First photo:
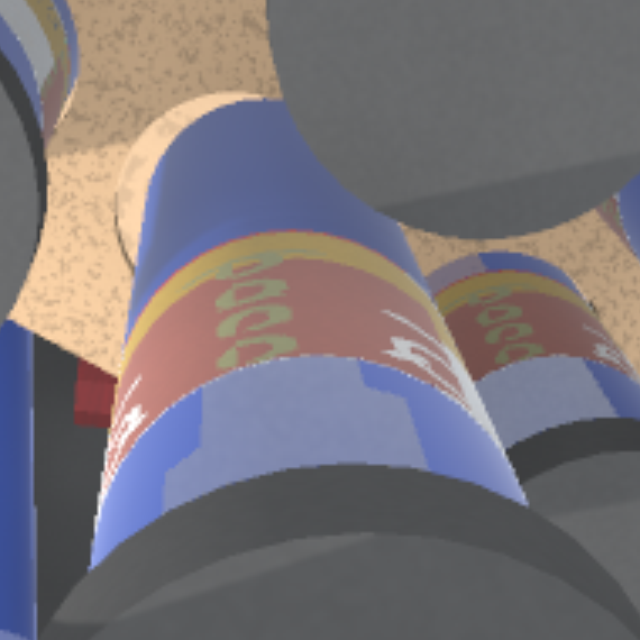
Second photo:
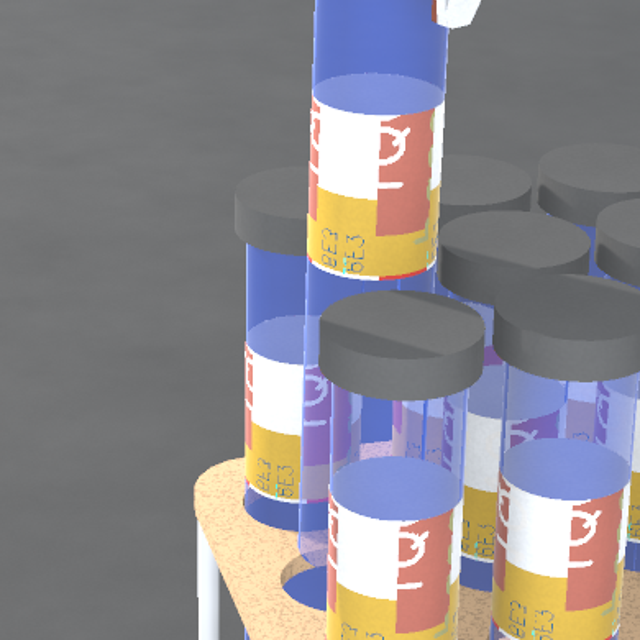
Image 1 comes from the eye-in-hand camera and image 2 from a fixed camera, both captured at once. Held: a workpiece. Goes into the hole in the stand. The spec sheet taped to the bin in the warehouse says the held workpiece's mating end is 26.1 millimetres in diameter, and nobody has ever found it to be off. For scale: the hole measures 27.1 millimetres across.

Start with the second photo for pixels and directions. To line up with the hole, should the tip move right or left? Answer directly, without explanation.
Left
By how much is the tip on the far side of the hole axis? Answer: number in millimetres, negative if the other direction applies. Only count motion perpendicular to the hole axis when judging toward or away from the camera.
-1
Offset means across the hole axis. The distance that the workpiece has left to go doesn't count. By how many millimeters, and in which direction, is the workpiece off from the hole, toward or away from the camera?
1 mm toward the camera
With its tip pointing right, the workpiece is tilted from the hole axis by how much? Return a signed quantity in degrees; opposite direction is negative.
-0.8
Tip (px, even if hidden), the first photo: (265, 219)
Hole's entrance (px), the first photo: (235, 215)
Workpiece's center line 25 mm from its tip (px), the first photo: (272, 272)
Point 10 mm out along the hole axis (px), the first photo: (236, 235)
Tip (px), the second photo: (358, 550)
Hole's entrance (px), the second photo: (343, 579)
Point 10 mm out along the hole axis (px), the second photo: (344, 538)
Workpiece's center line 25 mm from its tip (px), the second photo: (363, 446)
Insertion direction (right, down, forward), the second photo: [-0.01, 0.92, 0.39]
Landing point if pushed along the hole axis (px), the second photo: (357, 582)
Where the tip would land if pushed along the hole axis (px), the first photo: (263, 204)
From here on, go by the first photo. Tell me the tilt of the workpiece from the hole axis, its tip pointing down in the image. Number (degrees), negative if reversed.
0.8
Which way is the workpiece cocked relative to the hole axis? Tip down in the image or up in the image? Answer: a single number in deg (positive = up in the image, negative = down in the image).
-0.8
